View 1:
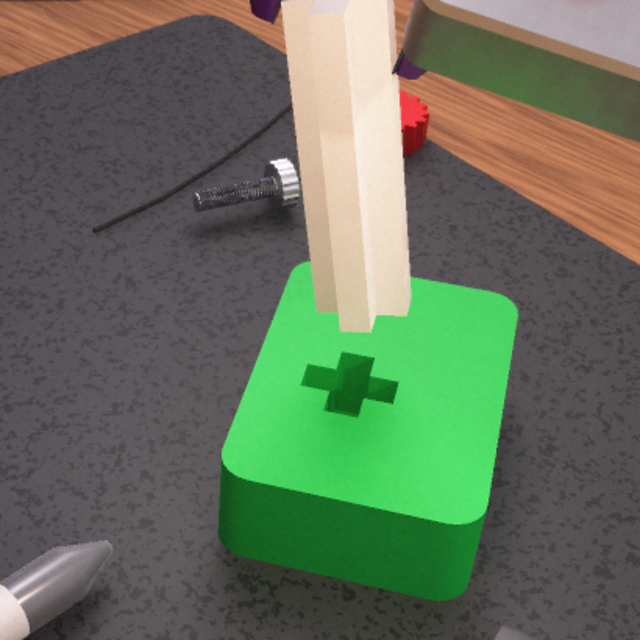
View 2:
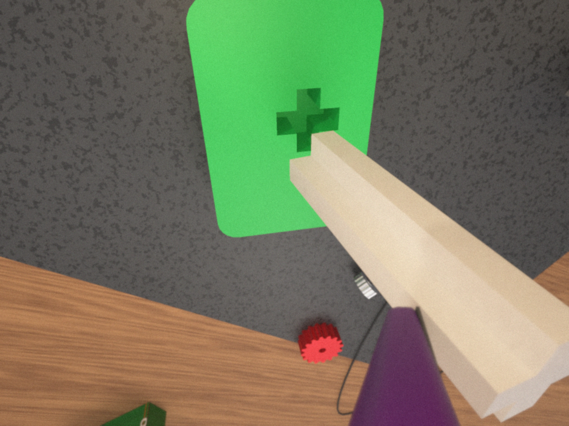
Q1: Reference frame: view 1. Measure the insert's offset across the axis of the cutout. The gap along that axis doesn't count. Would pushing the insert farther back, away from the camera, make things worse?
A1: Yes
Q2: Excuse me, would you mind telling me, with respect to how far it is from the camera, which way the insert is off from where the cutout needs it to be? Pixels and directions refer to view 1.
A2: Too far from the camera
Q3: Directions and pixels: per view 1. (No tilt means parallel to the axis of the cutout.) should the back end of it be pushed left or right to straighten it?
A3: right
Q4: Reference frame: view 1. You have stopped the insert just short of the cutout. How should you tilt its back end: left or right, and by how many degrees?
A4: Right, 10°
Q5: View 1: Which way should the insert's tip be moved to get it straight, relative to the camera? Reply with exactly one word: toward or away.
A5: away
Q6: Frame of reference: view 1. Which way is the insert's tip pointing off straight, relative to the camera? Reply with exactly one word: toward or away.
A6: toward
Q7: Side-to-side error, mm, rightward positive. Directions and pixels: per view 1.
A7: 1.1 mm
